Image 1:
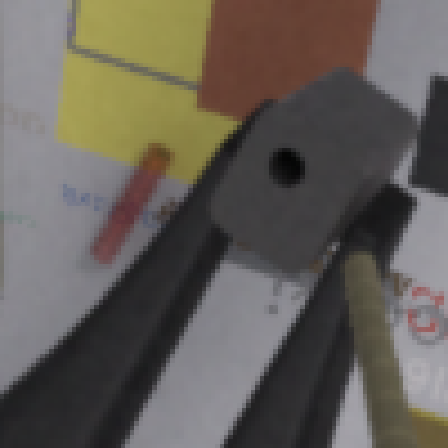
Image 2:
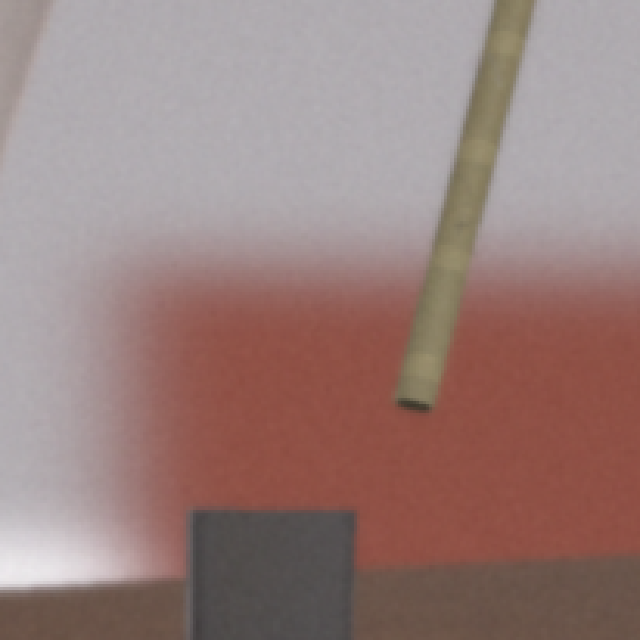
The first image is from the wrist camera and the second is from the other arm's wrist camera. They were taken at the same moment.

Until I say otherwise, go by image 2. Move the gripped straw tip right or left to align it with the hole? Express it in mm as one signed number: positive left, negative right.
15
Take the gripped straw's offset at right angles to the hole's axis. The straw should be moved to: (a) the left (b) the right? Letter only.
a
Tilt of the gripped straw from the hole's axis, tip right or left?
left
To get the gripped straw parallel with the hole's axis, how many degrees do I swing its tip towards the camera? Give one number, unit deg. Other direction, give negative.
-12
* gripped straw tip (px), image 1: (359, 268)
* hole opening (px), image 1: (286, 167)
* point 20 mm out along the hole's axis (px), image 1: (237, 201)
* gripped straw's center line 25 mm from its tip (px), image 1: (370, 322)
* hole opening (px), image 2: (252, 509)
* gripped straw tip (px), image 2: (413, 405)
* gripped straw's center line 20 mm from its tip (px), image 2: (463, 207)
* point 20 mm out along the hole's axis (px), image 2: (255, 300)
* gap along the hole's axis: 10 mm
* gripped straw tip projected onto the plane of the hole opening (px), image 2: (409, 509)
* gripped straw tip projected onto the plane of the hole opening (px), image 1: (379, 248)
